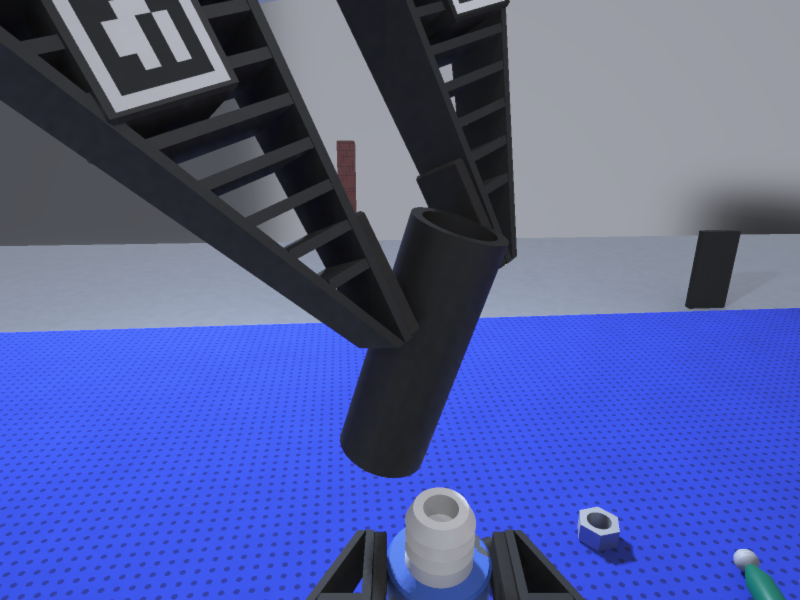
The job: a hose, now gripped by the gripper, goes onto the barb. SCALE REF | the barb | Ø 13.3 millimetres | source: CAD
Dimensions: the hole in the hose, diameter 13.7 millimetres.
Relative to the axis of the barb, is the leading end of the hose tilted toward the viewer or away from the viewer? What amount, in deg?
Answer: 2° toward
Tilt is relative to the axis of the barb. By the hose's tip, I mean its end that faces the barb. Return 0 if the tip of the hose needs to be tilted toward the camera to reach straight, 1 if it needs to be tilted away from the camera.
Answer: 1
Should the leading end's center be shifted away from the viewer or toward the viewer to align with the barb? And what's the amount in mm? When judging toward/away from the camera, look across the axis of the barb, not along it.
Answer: 12.8 mm toward
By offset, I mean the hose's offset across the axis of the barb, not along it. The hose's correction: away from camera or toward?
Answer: Toward the camera.
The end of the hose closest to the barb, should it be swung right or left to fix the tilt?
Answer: It should be swung right.
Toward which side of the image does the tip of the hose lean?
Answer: Left
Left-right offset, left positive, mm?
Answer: 11.7 mm
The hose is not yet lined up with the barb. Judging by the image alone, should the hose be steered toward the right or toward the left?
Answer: Toward the right
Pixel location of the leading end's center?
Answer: (381, 448)
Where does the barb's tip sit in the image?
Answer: (441, 507)
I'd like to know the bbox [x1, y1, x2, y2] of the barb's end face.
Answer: [413, 487, 469, 530]
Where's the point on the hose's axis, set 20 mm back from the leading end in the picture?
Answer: (410, 366)
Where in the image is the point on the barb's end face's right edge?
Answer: (469, 508)
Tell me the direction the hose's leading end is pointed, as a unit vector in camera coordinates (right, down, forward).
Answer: [-0.29, 0.89, 0.36]
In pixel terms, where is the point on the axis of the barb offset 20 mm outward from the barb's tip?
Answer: (444, 419)
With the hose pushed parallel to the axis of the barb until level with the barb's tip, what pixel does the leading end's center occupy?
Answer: (381, 459)
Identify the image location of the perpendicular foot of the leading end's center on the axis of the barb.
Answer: (441, 495)
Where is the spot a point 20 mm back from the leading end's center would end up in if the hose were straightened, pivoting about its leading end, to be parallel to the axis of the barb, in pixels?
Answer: (380, 364)
